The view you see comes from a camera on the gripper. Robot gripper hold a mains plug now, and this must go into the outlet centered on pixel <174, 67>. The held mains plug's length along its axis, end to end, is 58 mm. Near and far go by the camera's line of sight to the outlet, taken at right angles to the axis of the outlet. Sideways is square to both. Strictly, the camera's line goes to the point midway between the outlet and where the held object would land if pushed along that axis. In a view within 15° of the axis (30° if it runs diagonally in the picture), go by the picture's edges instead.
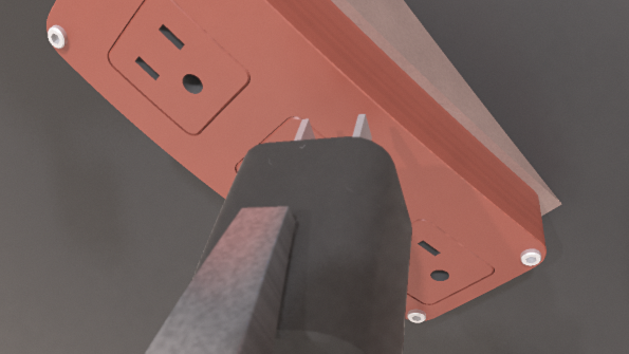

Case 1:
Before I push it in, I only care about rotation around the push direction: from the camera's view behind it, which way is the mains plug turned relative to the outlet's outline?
Clockwise
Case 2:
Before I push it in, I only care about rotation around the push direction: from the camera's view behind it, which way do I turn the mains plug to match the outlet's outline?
Counterclockwise
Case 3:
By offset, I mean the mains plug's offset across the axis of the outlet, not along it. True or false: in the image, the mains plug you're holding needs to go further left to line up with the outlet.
True
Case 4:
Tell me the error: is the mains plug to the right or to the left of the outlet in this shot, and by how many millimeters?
To the right, 42.8 millimeters
